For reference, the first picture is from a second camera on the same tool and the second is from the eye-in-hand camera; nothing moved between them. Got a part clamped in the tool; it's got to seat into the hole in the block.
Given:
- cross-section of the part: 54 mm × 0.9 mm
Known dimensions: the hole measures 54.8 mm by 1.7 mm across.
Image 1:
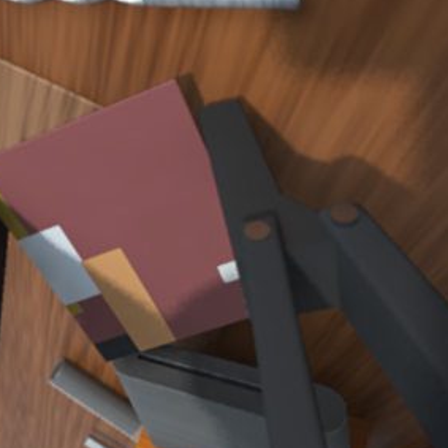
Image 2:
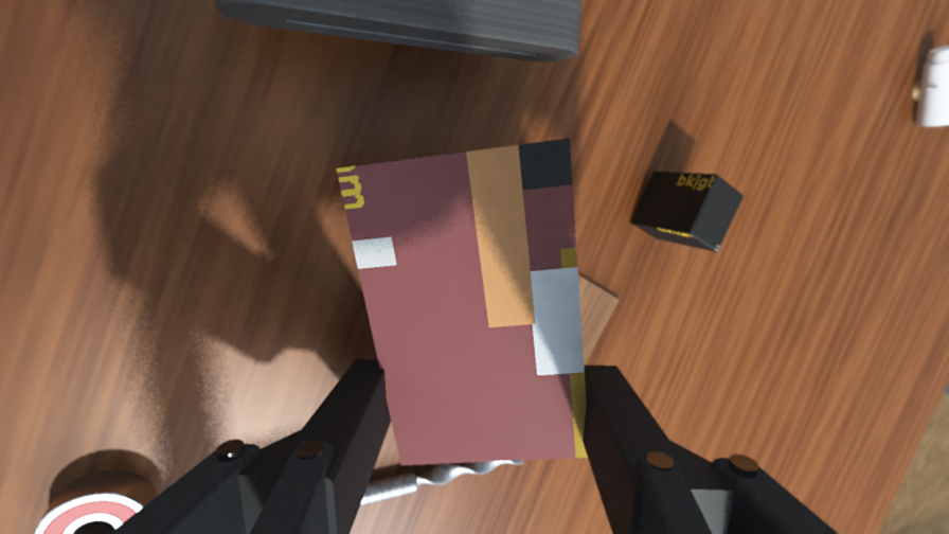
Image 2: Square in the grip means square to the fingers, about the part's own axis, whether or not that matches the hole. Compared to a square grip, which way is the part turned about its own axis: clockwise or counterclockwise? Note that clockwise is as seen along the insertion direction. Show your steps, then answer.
Across its tip, its midline runs from (342, 167) to (563, 138)
Square in the fingers, that would run from (340, 167) to (562, 138)
So it's rolled about 3° counterclockwise
Final answer: Counterclockwise

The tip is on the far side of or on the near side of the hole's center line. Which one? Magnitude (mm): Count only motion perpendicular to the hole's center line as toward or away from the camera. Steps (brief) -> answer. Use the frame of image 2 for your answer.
Image 2: tip at (449, 153), hole at (427, 39)
Image 1: tip at (188, 335), hole at (216, 377)
Let g be the gap along the axis, d the offset away from image 2's camera, and s the offset to the right in image 2
s ≈ 4.8 mm
In image 2 it looks 22.9 mm out along the axis: 0.97 g + 0.23 d - 0.01 s = 22.9
In image 1 it looks 13.2 mm out along the axis: 0.48 g + 0.86 d + 0.18 s = 13.2
Solving: g = 23.3 mm, d = 1.3 mm
Final answer: Far side, 1.3 mm

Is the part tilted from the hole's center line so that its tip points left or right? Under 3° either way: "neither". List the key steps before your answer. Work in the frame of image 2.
Tip at (449, 153)
50 mm back along its center line: (477, 348)
If it were straight, that would be at (447, 356)
The difference has a component of 29.9 px right
At about 3.88 px/mm, that's 29.9 / 3.88 = 7.7 mm
Its back end leans asin(7.7 / 50) = 9° that way, so its tip points left
Final answer: Left

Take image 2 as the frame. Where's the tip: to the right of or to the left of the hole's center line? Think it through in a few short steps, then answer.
Tip at (449, 153), hole at (427, 39)
Gap along the axis ≈ 23.2 mm
Pushed straight in, it lands at (450, 42)
Its miss has a component of 22.4 px right
Scale that way ≈ 4.7 px/mm
Offset = 22.4 / 4.7 = 4.8 mm
Final answer: Right

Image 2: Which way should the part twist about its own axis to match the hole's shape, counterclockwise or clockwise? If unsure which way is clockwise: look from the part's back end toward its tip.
Clockwise

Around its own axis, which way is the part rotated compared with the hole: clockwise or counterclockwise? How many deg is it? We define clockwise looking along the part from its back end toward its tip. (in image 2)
Counterclockwise, 30°

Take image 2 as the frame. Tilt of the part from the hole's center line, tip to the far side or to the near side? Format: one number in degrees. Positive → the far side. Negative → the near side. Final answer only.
-3

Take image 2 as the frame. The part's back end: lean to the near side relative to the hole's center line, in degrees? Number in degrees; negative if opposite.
-3
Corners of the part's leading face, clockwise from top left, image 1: (110, 358), (271, 308), (272, 310), (110, 361)
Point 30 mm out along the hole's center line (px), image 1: (200, 326)
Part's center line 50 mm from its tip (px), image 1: (124, 227)
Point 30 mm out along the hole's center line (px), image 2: (428, 183)
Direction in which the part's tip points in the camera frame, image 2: [-0.13, -0.95, -0.29]
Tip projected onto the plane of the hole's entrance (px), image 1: (201, 374)
